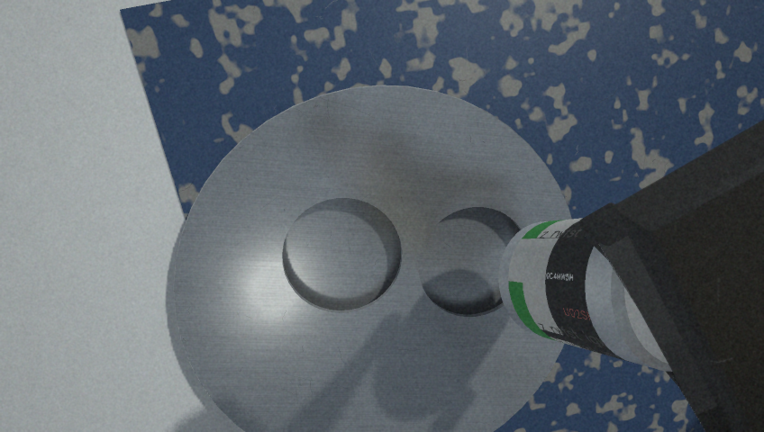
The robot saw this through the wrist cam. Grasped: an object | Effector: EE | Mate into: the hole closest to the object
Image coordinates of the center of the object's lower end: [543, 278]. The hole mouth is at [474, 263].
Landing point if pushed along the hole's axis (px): [507, 253]
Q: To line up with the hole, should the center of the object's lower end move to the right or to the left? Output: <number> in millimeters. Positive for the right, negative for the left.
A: -14.3
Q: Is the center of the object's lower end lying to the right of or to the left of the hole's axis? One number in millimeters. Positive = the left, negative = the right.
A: -14.3
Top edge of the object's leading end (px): [538, 227]
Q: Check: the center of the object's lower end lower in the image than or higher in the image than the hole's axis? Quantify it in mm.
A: Higher, 3.8 mm
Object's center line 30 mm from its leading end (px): [614, 284]
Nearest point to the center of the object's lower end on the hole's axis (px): [503, 290]
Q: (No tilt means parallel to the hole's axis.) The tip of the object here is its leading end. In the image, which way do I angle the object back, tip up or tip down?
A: Tip up
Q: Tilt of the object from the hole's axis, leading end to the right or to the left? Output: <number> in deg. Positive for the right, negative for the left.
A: -13
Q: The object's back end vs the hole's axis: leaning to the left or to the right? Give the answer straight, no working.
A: Right
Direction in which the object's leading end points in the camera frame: [-0.33, 0.07, 0.94]
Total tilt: 20 degrees
